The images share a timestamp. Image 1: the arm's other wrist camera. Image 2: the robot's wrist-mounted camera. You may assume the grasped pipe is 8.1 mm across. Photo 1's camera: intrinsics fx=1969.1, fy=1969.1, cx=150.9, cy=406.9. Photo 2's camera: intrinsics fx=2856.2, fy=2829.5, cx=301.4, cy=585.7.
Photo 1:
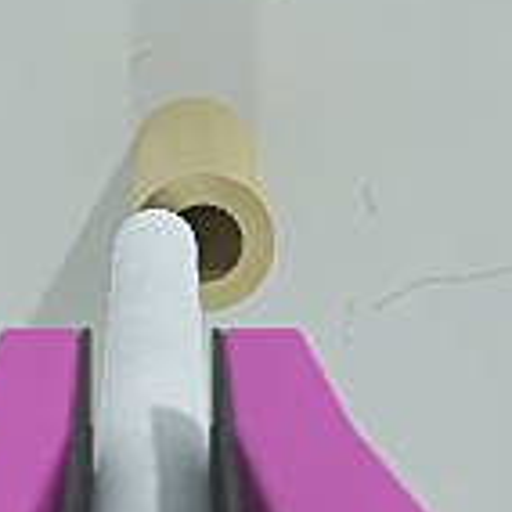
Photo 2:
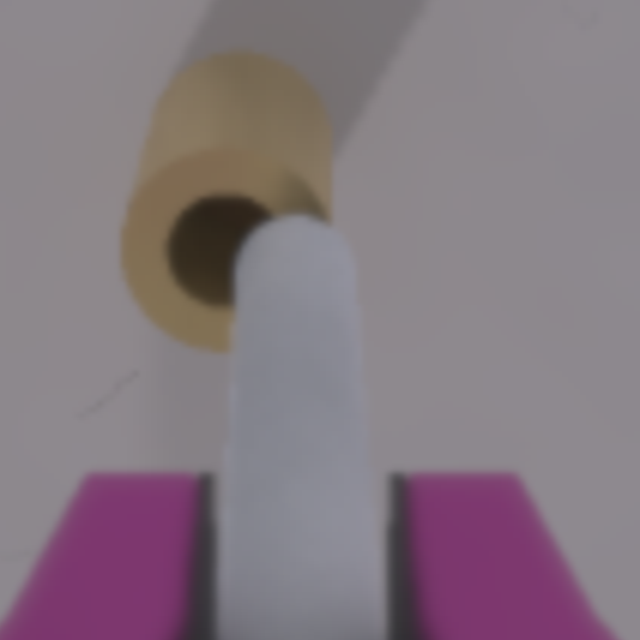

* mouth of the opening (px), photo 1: (202, 243)
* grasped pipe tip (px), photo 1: (155, 248)
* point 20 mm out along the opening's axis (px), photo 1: (209, 307)
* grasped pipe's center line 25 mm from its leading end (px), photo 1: (154, 320)
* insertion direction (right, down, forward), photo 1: [-0.01, -0.37, 0.93]
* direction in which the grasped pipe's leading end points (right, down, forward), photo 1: [0.01, -0.33, 0.94]
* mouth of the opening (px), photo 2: (226, 251)
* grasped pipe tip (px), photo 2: (295, 272)
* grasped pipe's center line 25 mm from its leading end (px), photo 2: (297, 399)
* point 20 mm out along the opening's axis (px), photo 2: (216, 333)
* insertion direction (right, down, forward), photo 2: [0.01, -0.37, 0.93]
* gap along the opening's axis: 3.4 mm
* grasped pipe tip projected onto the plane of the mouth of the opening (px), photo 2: (296, 259)
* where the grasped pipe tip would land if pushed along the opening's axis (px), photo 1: (155, 238)
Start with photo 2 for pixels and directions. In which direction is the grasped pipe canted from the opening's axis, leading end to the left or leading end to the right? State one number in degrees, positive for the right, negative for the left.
-1
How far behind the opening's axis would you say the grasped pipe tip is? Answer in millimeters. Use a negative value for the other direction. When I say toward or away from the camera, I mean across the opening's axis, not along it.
0.2
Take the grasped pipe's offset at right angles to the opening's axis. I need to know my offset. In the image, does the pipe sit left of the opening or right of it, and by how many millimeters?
Right of it, 4.9 mm
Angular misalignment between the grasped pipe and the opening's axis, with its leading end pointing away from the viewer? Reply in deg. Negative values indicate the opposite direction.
-2
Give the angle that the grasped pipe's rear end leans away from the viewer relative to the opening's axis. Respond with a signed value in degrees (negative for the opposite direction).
2
